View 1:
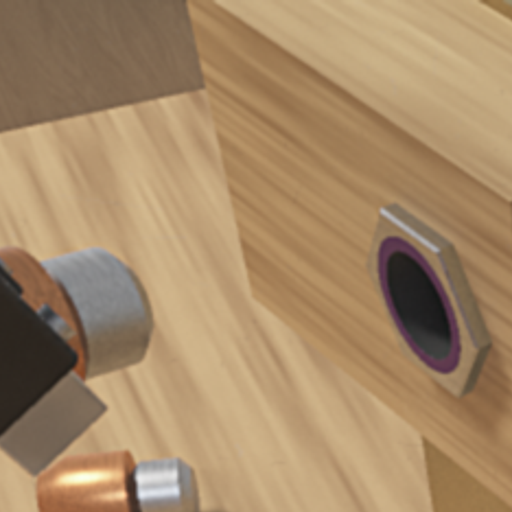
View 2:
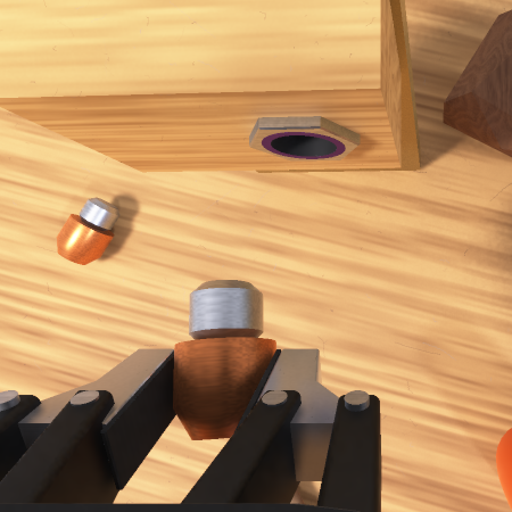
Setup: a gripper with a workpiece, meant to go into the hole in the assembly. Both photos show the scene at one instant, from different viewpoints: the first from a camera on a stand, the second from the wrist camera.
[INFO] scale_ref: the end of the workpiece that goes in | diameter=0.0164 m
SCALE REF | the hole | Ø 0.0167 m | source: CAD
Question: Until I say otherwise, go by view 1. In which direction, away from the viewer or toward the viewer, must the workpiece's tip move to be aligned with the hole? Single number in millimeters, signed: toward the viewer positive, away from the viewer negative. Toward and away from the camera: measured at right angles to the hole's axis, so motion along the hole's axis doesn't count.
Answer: 8.6
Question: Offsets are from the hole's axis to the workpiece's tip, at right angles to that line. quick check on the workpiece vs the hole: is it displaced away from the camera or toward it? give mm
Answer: away from the camera, 8.6 mm
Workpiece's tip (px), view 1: [129, 302]
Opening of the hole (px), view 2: [304, 146]
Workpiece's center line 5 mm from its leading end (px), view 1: [97, 311]
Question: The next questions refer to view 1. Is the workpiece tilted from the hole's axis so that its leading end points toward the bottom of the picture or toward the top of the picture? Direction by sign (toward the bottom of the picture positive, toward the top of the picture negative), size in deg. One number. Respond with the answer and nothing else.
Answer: 5
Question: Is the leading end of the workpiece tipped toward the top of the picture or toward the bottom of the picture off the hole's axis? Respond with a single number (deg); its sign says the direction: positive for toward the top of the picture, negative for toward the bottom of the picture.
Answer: -5
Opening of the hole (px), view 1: [418, 306]
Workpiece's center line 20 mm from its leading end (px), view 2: [226, 369]
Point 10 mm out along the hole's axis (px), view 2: [303, 185]
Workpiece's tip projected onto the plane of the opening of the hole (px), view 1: [349, 212]
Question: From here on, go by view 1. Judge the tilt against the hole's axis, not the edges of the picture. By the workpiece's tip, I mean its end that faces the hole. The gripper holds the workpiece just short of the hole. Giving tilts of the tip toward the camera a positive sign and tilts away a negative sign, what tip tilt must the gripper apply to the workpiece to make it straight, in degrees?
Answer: +10°
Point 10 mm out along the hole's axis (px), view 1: [361, 331]
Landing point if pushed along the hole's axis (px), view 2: [229, 136]
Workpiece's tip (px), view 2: [227, 285]
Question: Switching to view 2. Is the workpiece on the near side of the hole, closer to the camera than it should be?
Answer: Yes
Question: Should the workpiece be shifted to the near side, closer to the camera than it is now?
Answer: No
